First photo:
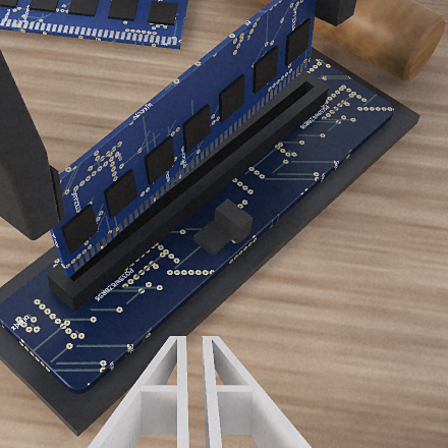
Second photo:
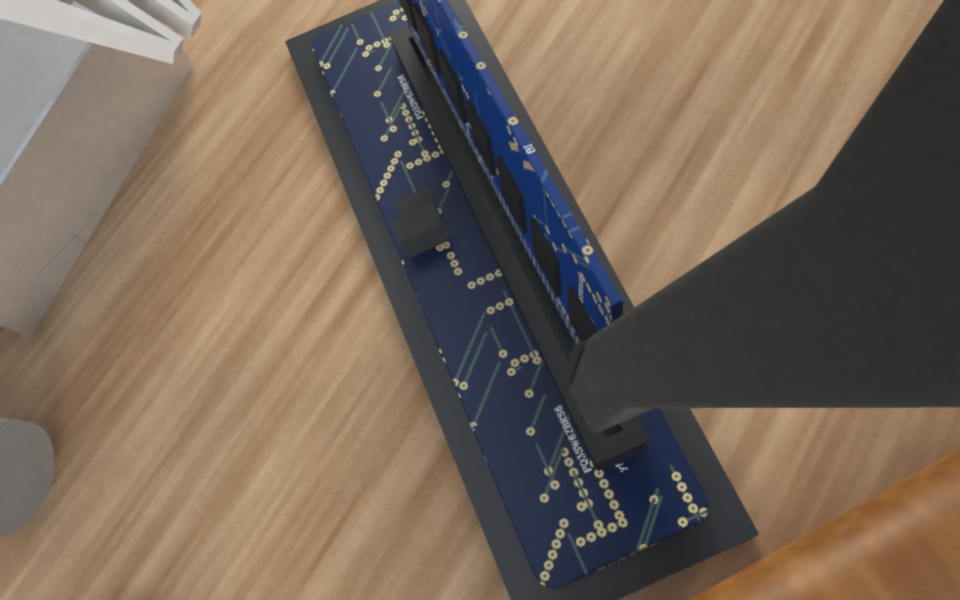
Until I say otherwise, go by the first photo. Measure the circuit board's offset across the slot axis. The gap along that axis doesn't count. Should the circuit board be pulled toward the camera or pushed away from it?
pushed
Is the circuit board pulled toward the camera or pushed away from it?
pulled
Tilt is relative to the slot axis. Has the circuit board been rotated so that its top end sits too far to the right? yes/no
no
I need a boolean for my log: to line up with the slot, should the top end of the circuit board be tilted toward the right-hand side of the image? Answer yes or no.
yes
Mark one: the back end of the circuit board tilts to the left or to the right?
left
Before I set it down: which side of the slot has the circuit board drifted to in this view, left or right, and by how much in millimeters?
Left, 1.5 millimeters
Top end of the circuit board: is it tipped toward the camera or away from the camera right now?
toward
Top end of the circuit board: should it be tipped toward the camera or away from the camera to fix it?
away
